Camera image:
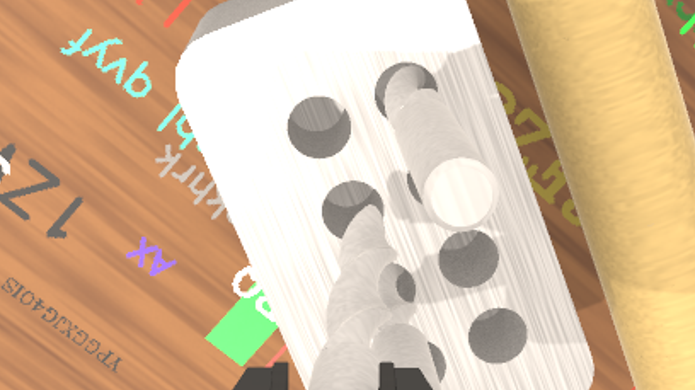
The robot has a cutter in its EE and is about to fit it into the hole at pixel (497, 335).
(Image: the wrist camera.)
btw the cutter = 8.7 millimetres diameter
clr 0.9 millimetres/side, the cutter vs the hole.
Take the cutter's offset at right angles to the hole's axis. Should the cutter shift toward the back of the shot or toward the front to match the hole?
Toward the back
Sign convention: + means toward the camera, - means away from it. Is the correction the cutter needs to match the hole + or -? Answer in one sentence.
The correction is -.
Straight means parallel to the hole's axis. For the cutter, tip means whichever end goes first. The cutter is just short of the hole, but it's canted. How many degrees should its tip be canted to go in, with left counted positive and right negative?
+7.9°
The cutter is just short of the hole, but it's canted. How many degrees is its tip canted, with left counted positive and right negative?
-7.9°
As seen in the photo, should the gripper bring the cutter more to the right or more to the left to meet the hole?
It should bring it more to the right.
